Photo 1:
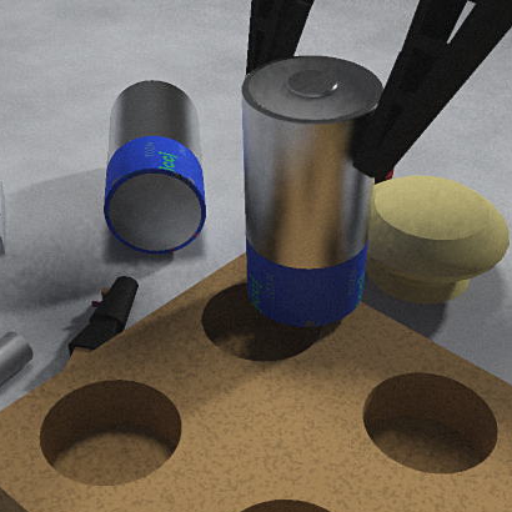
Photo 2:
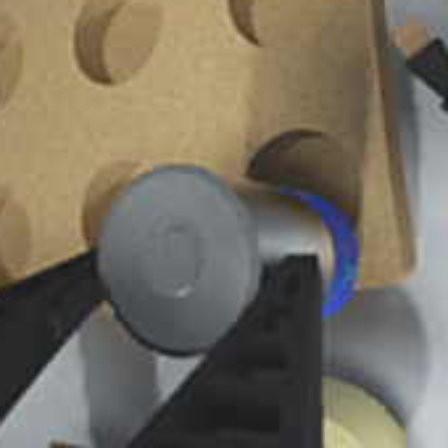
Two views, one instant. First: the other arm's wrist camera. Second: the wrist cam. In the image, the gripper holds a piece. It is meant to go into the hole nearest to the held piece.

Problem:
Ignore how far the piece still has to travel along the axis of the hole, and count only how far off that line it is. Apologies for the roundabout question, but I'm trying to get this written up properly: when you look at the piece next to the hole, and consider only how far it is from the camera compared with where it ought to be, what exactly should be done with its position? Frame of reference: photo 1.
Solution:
Move it closer to the camera
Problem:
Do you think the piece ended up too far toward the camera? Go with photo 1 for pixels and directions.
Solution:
No
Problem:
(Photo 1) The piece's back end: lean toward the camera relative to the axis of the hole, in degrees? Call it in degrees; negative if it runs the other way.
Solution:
2
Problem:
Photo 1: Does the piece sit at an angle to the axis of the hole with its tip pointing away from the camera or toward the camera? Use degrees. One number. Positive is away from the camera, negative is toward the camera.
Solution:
2
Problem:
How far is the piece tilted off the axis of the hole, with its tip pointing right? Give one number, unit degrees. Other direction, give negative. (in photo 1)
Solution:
3
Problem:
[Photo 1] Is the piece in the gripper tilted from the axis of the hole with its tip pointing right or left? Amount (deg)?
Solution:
Right, 3°
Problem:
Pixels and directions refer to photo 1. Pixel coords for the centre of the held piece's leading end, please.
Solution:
(304, 288)
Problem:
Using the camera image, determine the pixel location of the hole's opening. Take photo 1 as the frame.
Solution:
(262, 319)
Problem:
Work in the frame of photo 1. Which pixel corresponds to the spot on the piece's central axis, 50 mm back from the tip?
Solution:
(310, 129)
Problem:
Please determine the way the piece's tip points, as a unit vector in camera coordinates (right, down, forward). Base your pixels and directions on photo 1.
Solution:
[0.00, 0.69, 0.72]
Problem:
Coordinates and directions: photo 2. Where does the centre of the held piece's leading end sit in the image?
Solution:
(295, 259)
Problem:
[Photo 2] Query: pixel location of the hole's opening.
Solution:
(300, 195)
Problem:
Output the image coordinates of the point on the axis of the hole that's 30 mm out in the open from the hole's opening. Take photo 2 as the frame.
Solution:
(251, 191)
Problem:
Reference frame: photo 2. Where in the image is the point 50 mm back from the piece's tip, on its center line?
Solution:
(202, 261)
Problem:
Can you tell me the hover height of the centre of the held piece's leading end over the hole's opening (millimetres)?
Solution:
3.1 mm
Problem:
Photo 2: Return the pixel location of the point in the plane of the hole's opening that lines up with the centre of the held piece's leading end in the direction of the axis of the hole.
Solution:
(300, 258)
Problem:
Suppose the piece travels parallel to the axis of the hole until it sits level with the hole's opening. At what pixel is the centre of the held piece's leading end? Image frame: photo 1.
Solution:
(304, 296)
